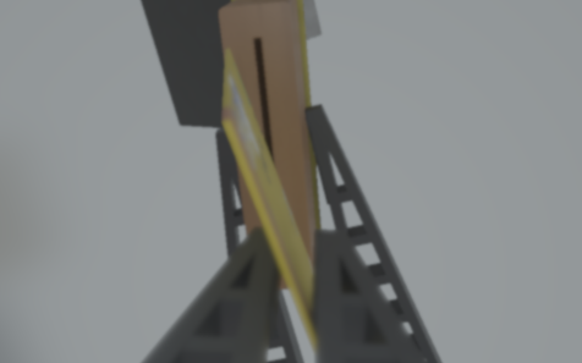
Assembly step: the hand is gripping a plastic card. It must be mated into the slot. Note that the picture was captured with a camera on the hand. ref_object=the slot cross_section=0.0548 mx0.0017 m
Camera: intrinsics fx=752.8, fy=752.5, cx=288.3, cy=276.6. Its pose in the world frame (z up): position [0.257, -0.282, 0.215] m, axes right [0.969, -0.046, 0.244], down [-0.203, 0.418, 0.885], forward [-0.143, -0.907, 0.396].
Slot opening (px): (269, 158)
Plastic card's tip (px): (270, 160)
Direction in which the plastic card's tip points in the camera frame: [-0.07, -0.38, 0.92]
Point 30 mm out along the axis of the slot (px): (259, 197)

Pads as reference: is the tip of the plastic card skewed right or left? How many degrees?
Left, 7°
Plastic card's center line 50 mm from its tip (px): (284, 228)

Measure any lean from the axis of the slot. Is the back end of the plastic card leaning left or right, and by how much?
Right, 6°
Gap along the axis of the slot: 2 mm
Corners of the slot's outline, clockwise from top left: (253, 41), (261, 40), (284, 261), (277, 262)

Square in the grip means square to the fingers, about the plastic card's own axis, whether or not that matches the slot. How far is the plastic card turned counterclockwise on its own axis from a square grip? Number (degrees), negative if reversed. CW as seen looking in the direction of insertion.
22

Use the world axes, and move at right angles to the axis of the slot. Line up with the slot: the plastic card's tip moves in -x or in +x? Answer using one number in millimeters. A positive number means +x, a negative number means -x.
0

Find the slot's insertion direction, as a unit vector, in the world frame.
[0.00, -1.00, 0.01]

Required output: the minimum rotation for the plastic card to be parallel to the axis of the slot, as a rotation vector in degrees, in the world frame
[0, 0, 7]

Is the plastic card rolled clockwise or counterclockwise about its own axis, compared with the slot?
Counterclockwise
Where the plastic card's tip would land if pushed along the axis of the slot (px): (270, 158)

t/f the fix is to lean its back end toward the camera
false

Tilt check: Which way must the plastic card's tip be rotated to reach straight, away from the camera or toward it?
The tip must be rotated 4° toward the camera.
